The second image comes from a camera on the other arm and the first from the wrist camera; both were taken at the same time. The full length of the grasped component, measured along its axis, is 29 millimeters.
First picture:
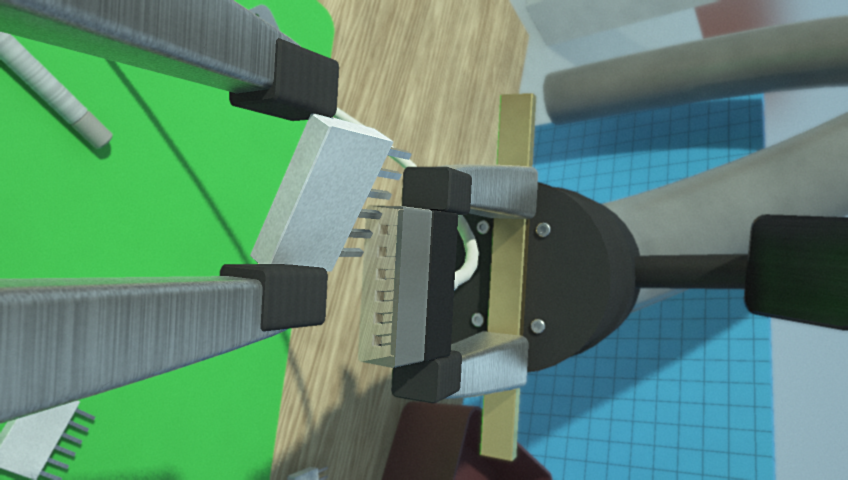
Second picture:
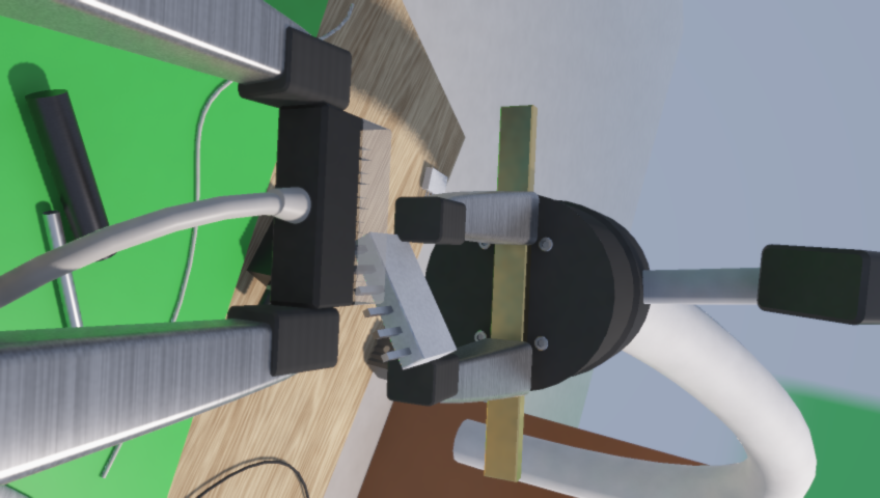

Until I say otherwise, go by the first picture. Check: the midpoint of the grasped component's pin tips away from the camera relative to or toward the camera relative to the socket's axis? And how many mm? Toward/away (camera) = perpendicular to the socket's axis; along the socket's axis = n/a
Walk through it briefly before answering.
The first picture: leading end at (383, 205), socket at (380, 285)
The second picture: leading end at (361, 302), socket at (365, 215)
Let g be the gap along the axis, d the offset away from the first picture's camera, and s the offset downward in the first picture
s ≈ -18.2 mm
In the first picture it looks -1.4 mm out along the axis: 0.63 g + 0.77 d + 0.08 s = -1.4
In the second picture it looks 1.9 mm out along the axis: 0.52 g - 0.85 d - 0.09 s = 1.9
Solving: g = 0.3 mm, d = -0.1 mm
Final answer: 0.1 mm toward

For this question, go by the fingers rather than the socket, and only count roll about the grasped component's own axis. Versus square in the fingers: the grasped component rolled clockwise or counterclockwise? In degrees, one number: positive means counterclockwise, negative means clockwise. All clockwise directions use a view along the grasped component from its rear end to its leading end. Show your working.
Across its leading end, its midline runs from (359, 255) to (409, 152)
Square in the fingers, that would run from (380, 264) to (386, 145)
So it's rolled about 29° clockwise
Final answer: -29

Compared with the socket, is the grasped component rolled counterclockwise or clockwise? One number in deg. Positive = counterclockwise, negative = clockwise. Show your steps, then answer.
Across its leading end, its midline runs from (359, 255) to (409, 152)
Matched to the socket, that would run from (380, 264) to (386, 145)
So it's rolled about 29° clockwise
Final answer: -29

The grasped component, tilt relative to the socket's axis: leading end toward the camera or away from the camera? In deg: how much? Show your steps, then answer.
Leading end at (383, 205)
20 mm back along its center line: (321, 198)
If it were straight, that would be at (321, 197)
The difference has a component of 0.1 px away from the camera
At about 3.61 px/mm, that's 0.1 / 3.61 = 0.0 mm
Its rear end leans asin(0.0 / 20) = 0° that way
Final answer: 0 deg
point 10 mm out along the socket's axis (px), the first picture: (350, 286)
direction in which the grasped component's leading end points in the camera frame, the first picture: [0.57, 0.02, 0.82]
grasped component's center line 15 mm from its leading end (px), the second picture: (395, 299)
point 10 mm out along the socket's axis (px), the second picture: (388, 219)
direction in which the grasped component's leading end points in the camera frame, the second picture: [-0.41, -0.02, -0.91]
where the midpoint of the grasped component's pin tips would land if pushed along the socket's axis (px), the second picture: (361, 302)
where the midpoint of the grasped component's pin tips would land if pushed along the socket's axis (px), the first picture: (384, 205)
